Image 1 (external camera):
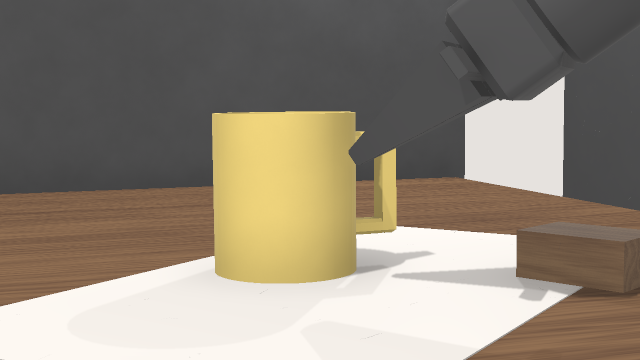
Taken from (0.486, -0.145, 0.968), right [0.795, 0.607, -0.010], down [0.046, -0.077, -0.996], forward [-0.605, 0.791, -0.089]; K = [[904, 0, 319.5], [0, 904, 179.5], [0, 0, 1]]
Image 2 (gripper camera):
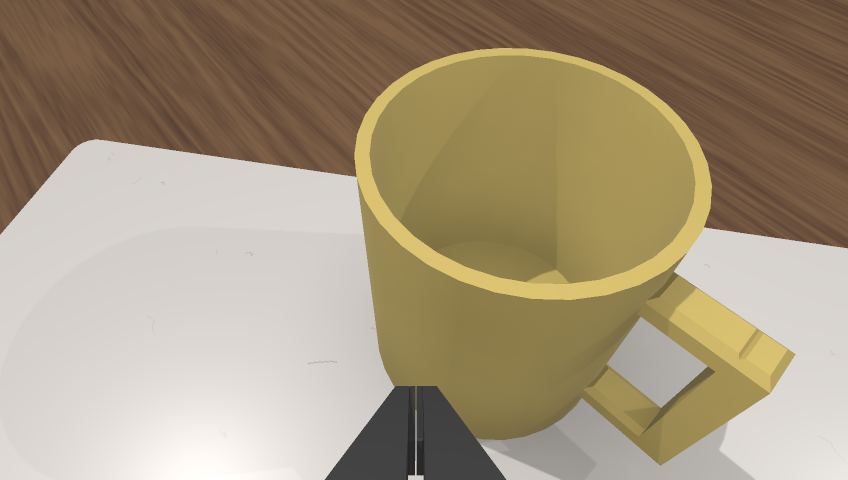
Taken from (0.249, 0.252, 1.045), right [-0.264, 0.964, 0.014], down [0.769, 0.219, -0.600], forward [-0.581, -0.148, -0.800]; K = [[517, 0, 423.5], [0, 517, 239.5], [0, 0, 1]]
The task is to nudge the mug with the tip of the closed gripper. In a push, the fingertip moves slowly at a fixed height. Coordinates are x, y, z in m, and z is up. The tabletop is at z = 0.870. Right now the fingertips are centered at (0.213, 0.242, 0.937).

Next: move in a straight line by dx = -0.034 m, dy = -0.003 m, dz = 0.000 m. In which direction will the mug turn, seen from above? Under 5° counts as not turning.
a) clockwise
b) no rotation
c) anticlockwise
a

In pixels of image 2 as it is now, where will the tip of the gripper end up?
(442, 269)

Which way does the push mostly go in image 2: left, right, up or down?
up

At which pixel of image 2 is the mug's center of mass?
(514, 282)
